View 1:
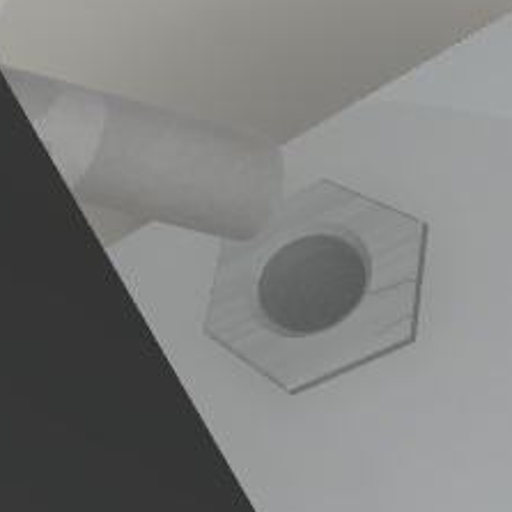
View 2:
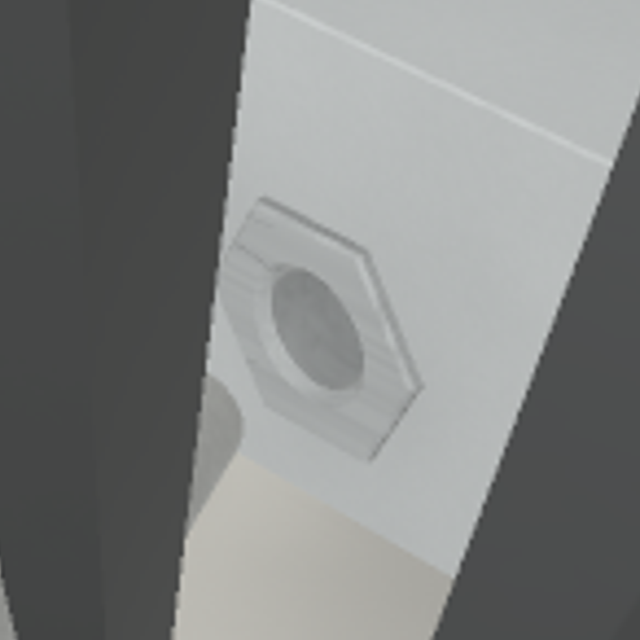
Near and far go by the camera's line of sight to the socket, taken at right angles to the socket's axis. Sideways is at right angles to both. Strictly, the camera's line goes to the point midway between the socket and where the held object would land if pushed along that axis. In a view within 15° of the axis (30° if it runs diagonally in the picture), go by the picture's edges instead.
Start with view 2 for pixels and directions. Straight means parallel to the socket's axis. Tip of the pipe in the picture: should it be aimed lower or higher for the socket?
lower
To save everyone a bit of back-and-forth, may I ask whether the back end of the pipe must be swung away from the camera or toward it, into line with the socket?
Away
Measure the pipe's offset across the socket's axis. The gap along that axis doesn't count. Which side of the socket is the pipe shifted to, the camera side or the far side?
The far side, 3.1 mm.
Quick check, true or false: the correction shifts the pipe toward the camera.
True
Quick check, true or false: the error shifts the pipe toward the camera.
False
